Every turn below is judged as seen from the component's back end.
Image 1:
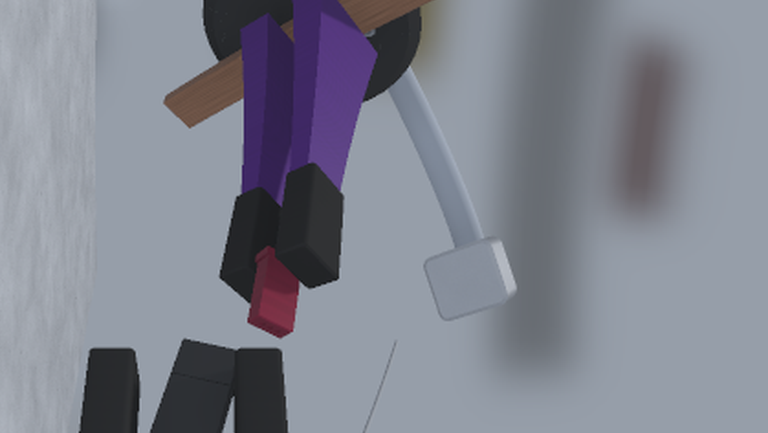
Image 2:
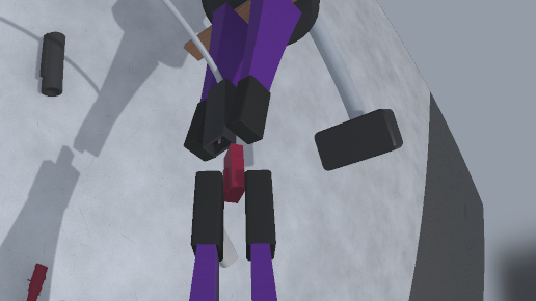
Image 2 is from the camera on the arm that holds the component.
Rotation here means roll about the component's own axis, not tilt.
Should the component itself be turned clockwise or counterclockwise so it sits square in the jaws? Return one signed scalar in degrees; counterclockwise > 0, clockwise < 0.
18.4

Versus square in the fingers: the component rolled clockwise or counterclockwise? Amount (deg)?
Clockwise, 18.4 degrees
